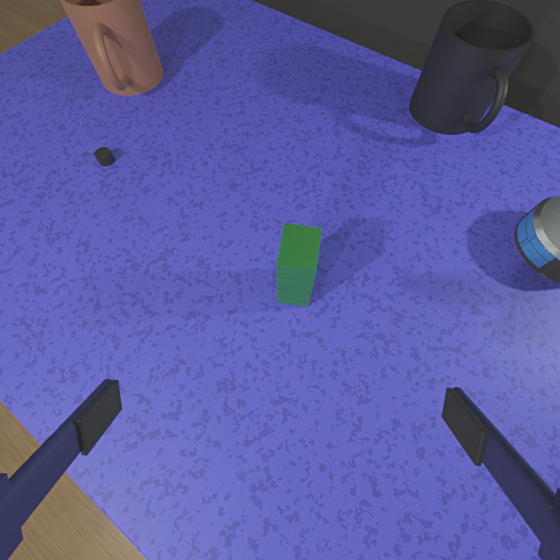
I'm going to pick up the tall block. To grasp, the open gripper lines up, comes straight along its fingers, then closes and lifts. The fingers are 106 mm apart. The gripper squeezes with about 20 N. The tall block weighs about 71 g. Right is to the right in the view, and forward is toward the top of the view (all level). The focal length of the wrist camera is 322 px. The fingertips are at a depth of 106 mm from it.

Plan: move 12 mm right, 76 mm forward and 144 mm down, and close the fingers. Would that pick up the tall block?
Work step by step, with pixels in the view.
Open fingertips: (232, 314) and (359, 317)
Their height above the table: 23 mm
Way in: clear.
Between the pads: nothing. They close 17 mm to the side of it.
Answer: No.
